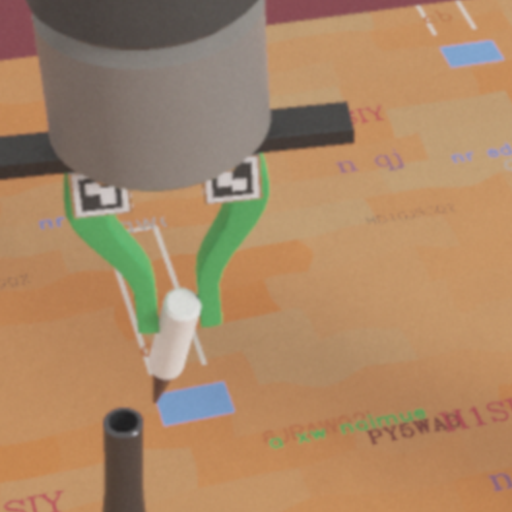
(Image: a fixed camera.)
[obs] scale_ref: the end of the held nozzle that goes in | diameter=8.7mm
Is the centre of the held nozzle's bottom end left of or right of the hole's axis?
Right

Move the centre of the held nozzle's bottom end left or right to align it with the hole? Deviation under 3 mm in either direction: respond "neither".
Left

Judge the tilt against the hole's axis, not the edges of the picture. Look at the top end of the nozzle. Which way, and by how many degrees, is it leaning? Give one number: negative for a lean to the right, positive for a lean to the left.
-6°

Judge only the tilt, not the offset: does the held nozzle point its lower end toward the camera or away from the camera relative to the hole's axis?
Away

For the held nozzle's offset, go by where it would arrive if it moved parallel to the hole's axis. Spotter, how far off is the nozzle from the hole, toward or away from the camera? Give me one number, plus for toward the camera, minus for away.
-6.1 mm

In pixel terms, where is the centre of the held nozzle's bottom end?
(155, 401)

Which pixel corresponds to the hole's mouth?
(123, 421)

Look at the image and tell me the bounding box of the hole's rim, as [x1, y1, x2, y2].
[108, 410, 138, 432]

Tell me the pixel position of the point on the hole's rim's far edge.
(123, 410)

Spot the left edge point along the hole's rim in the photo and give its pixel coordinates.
(108, 421)

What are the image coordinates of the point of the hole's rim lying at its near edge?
(123, 432)

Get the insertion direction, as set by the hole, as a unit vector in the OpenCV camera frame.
[-0.08, 0.78, 0.62]

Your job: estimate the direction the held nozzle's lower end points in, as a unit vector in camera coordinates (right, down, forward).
[-0.22, 0.54, 0.81]

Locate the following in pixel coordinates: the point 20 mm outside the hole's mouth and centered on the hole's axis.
(123, 379)

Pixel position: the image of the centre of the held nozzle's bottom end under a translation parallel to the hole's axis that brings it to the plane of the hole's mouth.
(155, 407)

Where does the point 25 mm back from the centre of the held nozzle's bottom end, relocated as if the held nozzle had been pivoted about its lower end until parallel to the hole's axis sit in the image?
(155, 348)
